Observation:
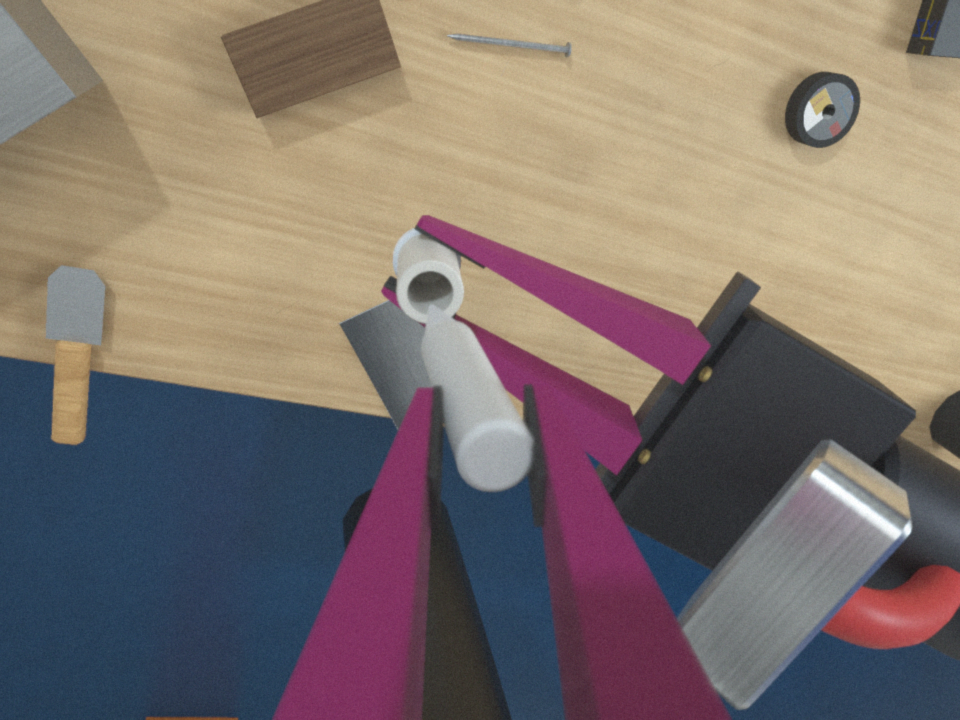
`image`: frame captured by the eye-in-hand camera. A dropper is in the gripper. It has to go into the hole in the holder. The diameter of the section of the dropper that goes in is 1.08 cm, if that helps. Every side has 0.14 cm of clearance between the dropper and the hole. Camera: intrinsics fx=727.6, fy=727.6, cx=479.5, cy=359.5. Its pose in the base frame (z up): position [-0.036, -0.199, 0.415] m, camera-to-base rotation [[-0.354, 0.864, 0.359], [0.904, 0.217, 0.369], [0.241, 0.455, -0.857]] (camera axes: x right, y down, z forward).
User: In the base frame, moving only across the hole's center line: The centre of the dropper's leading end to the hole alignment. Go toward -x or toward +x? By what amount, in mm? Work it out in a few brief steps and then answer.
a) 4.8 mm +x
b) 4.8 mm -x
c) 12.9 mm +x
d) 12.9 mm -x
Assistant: Move to the right ≈ 0.0 mm, along [-0.42, 0.90, 0.14]
Move away from the viewer ≈ 5.3 mm, along [0.91, 0.41, 0.07]
x: 0.0 × -0.42 + 5.3 × 0.91 = 4.8 mm
=> a
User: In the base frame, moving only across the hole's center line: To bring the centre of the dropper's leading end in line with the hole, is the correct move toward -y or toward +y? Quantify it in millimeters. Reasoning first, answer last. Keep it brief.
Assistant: Move to the right ≈ 0.0 mm, along [-0.42, 0.90, 0.14]
Move away from the viewer ≈ 5.3 mm, along [0.91, 0.41, 0.07]
y: 0.0 × 0.9 + 5.3 × 0.41 = 2.2 mm
=> +y, 2.2 mm
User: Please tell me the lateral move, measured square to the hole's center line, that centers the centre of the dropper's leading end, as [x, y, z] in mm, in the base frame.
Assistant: [4.8, 2.2, 0.3]
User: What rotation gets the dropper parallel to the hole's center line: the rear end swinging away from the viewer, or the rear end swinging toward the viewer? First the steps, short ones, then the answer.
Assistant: If it were straight, the dropper would be seen about 21° from end-on
It's seen about 17° from end-on
Its rear end leans 21 - 17 = 4° toward the viewer, so its tip points away from the viewer
=> away
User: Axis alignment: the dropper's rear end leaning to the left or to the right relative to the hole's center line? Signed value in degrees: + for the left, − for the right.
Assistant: -5
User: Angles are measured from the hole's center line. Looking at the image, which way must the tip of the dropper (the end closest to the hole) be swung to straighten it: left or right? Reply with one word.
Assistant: right
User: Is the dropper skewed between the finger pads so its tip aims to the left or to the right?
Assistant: left
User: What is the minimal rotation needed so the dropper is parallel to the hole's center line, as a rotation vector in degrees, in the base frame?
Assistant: [3, 6, 1]
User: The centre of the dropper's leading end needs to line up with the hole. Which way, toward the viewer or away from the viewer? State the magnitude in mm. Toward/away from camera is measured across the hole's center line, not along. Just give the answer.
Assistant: away, 5.3 mm
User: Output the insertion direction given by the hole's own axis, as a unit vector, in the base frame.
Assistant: [0.00, 0.16, -0.99]
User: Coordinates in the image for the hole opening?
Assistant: (430, 293)
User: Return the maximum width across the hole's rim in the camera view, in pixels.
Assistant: 46 px
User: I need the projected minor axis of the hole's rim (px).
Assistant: 44 px
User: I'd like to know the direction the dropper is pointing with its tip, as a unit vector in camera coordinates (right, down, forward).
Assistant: [-0.18, -0.34, 0.92]
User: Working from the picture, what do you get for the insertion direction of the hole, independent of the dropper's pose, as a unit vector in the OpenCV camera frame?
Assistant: [-0.10, -0.42, 0.90]
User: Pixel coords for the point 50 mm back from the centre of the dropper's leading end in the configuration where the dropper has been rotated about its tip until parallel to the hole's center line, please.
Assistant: (441, 400)
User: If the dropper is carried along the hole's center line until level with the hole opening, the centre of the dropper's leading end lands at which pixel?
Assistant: (428, 275)
